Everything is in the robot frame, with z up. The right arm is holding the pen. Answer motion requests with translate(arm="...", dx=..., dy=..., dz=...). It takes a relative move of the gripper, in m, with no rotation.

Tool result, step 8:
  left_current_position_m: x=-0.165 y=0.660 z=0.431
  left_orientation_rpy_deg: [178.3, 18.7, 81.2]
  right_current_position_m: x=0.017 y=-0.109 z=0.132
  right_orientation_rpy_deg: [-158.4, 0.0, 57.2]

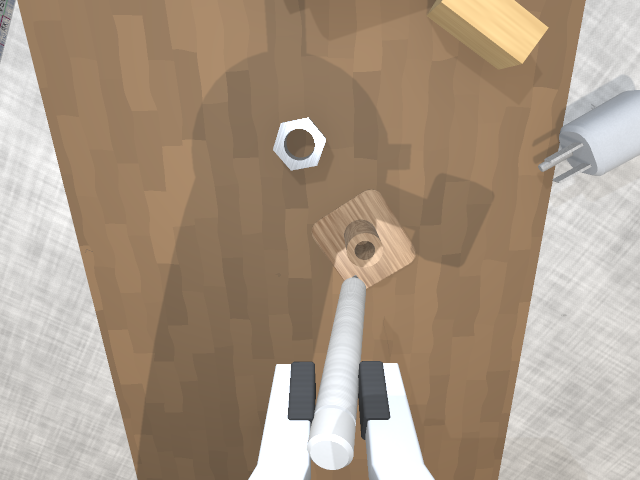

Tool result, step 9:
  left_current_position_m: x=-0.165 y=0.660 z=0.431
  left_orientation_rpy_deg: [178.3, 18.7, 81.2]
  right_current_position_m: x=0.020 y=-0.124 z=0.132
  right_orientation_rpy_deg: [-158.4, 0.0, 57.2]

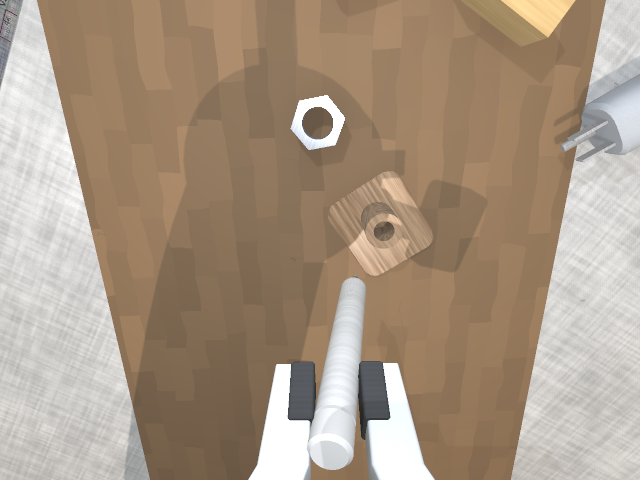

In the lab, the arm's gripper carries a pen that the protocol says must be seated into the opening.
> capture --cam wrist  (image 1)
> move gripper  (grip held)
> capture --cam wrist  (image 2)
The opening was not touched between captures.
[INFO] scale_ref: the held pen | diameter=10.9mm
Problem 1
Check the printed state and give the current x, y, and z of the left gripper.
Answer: x=-0.165 y=0.660 z=0.431
